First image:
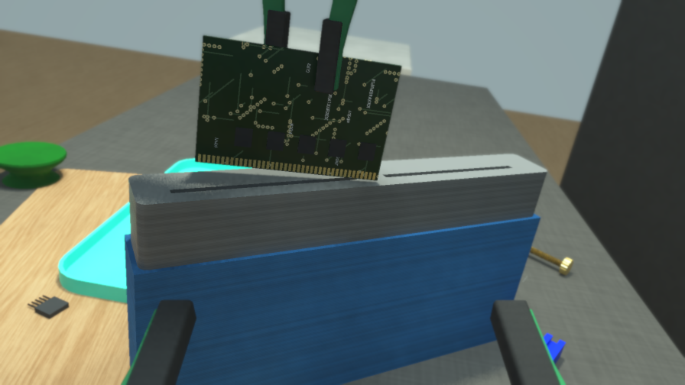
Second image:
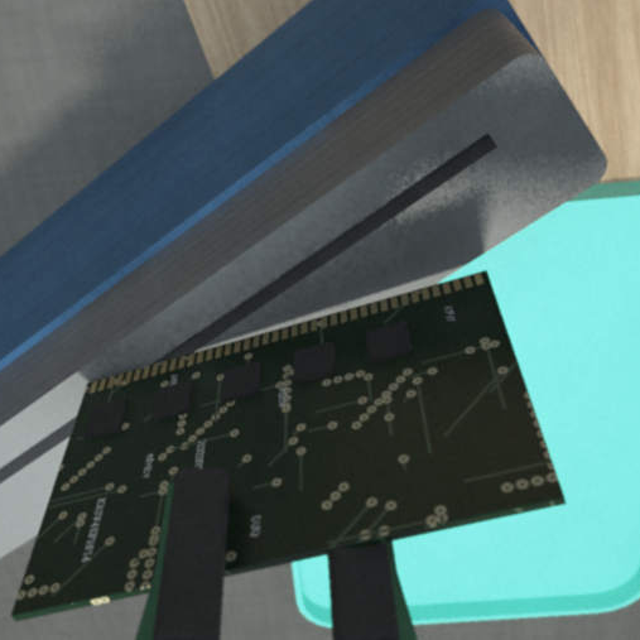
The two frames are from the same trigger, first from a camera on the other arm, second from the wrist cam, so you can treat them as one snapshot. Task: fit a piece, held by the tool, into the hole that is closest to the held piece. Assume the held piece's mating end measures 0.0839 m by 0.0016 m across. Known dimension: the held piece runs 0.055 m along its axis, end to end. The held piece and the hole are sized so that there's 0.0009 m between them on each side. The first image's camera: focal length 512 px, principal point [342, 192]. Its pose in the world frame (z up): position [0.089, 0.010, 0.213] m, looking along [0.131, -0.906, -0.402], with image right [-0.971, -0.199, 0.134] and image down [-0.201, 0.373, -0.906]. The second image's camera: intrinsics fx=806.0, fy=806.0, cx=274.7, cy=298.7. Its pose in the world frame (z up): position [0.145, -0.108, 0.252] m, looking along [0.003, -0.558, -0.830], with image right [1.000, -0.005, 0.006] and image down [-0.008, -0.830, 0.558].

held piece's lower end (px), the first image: [289, 171]
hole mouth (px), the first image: [271, 184]
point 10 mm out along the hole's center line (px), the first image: [273, 163]
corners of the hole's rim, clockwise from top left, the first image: [170, 189], [353, 176], [356, 179], [171, 193]
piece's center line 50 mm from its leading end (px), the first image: [304, 61]
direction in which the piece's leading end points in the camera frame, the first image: [-0.17, 0.91, 0.39]
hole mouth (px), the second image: [298, 272]
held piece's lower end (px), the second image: [276, 332]
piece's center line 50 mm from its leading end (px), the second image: [268, 538]
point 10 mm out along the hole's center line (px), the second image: [300, 301]
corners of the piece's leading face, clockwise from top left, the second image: [95, 379], [476, 272], [478, 278], [99, 385]
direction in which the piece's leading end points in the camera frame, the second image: [0.03, -0.58, 0.82]
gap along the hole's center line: 2.7 mm
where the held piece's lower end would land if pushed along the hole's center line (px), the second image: [276, 324]
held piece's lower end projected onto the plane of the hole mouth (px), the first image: [288, 176]
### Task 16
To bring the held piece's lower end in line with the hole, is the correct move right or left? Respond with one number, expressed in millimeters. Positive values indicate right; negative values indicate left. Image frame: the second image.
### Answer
+4.7
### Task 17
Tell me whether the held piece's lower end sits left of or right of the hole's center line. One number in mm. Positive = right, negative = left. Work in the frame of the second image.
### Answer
-4.7
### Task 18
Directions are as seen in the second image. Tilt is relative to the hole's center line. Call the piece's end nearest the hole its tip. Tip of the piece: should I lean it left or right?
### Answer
Left.
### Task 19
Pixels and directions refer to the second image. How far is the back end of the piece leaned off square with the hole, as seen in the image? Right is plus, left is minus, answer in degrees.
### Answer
-2°
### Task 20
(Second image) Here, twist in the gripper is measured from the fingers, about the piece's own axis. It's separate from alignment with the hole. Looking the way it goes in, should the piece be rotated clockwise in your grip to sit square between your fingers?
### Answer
Yes
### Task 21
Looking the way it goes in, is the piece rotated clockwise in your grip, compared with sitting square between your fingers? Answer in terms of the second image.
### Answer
No
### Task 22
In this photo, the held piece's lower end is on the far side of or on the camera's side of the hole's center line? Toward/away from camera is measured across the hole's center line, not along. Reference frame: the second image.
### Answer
far side
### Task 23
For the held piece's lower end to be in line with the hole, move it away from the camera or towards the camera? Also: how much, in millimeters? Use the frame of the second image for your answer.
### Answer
towards, 12.1 mm
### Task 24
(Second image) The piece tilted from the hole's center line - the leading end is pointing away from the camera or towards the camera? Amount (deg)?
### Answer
towards, 1 degree
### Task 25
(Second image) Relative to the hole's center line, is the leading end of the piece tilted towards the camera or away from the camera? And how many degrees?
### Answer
towards, 1 degree
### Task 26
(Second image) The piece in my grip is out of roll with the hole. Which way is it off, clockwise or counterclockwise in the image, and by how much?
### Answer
Clockwise, by 18°.
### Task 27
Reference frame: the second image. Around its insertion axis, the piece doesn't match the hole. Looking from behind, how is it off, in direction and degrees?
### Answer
Clockwise by 18°
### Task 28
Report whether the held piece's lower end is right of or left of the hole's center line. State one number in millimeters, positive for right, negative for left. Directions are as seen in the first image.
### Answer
+7.5
